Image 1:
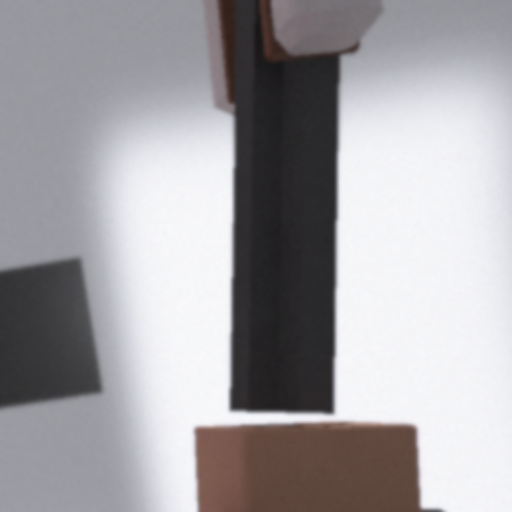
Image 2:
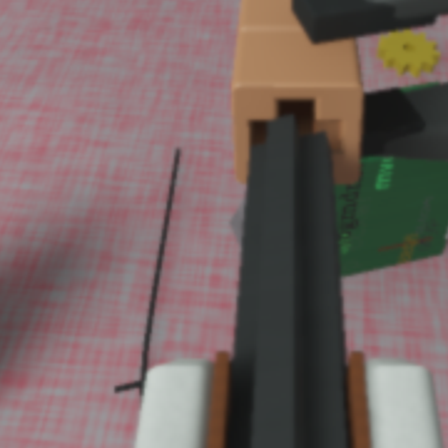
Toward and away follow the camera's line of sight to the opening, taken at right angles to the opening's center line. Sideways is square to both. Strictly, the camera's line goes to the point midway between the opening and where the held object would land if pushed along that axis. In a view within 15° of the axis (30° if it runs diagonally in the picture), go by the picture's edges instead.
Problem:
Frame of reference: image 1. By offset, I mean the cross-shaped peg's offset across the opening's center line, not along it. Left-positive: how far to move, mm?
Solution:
-1.7 mm
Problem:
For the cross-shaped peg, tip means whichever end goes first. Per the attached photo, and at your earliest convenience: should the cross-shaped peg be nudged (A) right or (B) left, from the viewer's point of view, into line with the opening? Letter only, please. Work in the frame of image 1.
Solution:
A
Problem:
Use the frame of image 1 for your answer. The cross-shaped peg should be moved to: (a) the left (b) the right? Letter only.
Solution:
b
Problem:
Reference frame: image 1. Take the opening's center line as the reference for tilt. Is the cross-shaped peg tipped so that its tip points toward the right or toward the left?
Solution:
Its tip points toward the left.
